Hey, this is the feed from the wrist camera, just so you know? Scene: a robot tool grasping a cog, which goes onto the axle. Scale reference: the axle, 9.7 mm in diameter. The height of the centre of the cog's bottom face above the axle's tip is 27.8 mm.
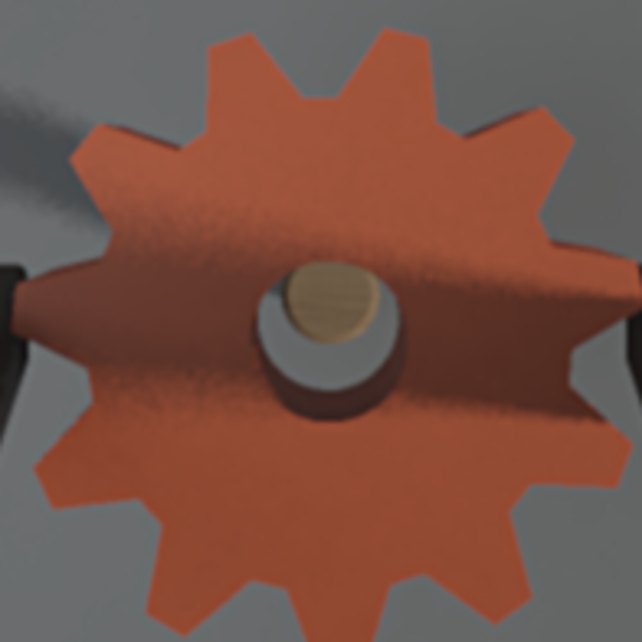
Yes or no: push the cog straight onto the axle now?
Yes. It's lined up and straight, so slide it straight on.
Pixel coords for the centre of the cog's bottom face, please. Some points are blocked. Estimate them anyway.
[328, 318]
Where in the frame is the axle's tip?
[330, 294]
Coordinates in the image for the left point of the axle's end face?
[288, 294]
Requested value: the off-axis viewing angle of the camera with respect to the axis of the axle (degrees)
4°
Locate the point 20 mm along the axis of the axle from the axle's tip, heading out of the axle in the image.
[330, 311]
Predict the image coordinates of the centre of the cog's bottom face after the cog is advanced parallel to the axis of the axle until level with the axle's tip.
[328, 294]
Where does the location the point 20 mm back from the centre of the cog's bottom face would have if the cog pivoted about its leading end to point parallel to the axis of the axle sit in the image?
[328, 340]
